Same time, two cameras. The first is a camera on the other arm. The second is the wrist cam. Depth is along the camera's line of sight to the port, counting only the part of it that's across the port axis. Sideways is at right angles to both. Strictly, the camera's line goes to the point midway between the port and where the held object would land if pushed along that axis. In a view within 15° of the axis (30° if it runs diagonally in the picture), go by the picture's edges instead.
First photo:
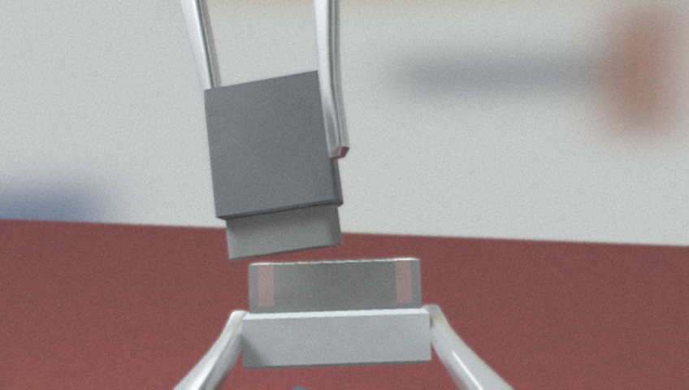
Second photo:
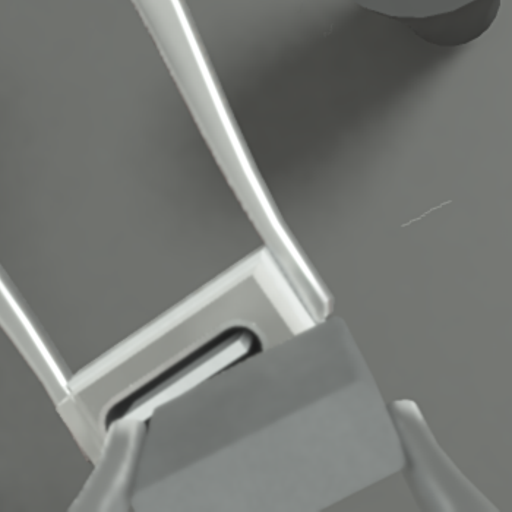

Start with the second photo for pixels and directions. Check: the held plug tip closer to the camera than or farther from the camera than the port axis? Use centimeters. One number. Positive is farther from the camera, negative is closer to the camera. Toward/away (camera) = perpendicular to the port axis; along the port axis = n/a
-0.85

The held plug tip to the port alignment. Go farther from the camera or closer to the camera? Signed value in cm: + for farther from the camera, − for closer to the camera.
0.85

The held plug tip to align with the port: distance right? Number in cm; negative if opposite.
-1.05

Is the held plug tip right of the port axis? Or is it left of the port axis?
Right

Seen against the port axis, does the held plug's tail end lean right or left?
Right

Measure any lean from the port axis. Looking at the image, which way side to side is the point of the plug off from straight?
Left

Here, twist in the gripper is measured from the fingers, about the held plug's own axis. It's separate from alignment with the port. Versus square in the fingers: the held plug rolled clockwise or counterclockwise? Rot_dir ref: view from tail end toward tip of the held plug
Counterclockwise

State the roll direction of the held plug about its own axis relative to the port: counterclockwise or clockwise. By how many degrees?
Clockwise, 8 deg

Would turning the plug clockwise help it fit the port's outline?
No.
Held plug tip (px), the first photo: (286,252)
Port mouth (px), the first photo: (334,261)
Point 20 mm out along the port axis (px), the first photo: (331,181)
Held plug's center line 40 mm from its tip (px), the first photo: (268,104)
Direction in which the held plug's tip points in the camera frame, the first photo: [0.13, 0.98, -0.16]
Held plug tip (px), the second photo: (261,377)
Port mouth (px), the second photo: (183,386)
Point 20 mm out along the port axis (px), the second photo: (158,424)
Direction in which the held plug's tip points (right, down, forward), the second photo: [-0.02, -0.09, 1.00]
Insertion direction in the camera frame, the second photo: [0.11, -0.08, 0.99]
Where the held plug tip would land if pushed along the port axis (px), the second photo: (263,372)
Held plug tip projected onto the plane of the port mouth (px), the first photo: (286,262)

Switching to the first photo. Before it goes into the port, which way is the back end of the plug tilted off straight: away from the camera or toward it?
The back end is tilted 5° away from the camera.

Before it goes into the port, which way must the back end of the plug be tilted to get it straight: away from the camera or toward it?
The back end must be tilted 5° toward the camera.
